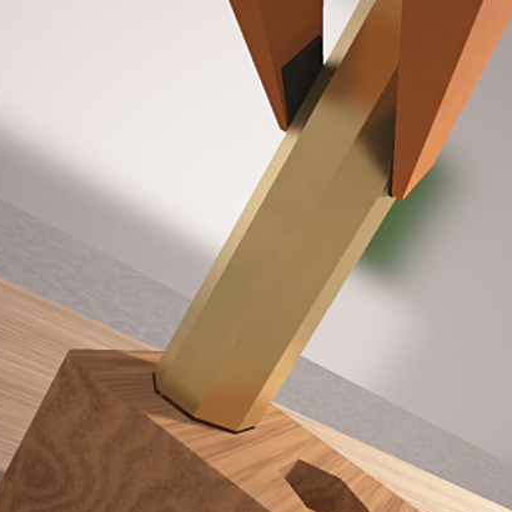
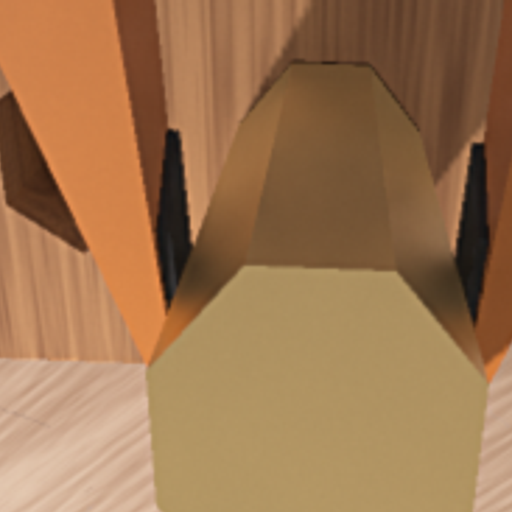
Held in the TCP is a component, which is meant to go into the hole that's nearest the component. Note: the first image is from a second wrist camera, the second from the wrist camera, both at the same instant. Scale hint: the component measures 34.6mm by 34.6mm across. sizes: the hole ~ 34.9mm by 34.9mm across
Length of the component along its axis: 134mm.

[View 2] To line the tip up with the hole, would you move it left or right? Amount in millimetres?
Right, 0.1 mm
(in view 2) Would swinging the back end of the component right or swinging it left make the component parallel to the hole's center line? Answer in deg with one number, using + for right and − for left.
0.1
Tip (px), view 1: (207,397)
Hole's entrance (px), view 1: (204,401)
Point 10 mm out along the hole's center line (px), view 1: (219,375)
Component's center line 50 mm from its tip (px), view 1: (284,266)
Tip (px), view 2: (328,171)
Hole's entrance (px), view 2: (328,169)
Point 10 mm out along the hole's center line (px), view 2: (328,181)
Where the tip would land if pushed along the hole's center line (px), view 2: (328,169)
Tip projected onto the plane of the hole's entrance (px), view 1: (205,401)
